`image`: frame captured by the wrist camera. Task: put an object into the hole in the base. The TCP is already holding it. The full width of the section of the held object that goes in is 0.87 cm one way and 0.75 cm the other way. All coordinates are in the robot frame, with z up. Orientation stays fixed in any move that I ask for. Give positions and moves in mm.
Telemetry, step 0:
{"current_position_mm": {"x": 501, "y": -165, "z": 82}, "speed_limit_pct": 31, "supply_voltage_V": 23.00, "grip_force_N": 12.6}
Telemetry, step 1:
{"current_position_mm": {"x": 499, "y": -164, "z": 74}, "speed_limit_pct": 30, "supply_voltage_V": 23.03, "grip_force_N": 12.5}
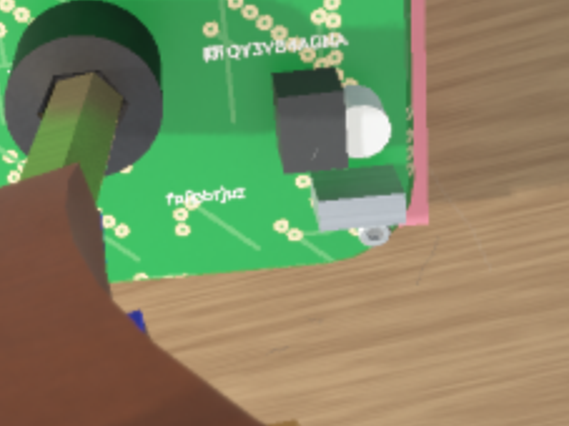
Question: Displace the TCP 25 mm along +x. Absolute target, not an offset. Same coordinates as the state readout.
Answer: {"x": 524, "y": -164, "z": 74}
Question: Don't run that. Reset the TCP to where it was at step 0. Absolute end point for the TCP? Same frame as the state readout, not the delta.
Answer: {"x": 501, "y": -165, "z": 82}
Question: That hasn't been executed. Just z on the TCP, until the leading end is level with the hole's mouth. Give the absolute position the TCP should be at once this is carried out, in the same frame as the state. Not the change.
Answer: {"x": 499, "y": -164, "z": 74}
